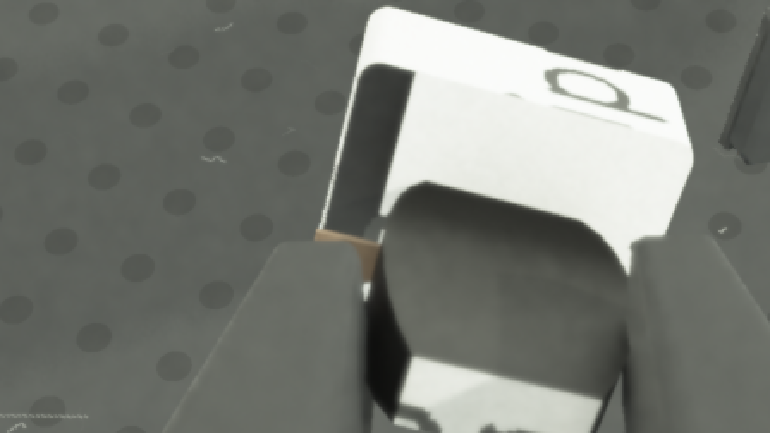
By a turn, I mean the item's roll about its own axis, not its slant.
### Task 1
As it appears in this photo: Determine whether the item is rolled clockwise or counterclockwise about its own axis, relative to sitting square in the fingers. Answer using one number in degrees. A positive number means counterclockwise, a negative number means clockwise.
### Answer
-17

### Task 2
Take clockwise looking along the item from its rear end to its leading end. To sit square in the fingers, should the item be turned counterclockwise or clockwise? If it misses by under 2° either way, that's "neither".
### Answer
Counterclockwise

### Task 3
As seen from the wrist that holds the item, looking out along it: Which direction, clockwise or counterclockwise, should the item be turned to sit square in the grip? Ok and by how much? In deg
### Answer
17° counterclockwise
